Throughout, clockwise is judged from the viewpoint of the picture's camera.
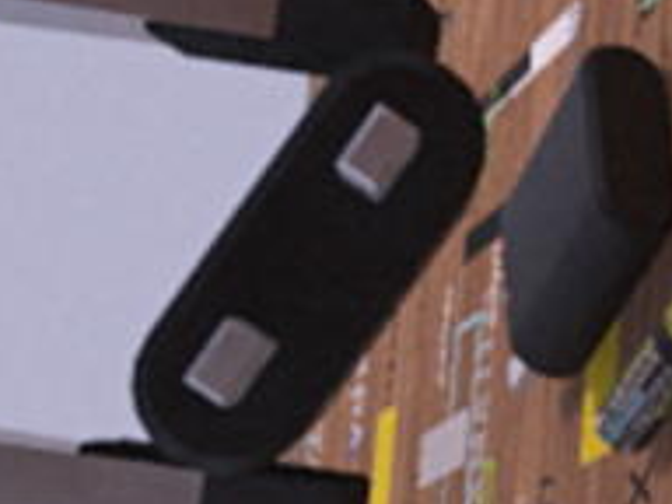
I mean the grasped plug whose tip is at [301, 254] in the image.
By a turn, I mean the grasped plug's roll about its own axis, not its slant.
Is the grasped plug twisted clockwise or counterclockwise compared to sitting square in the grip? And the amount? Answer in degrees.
26.0° clockwise
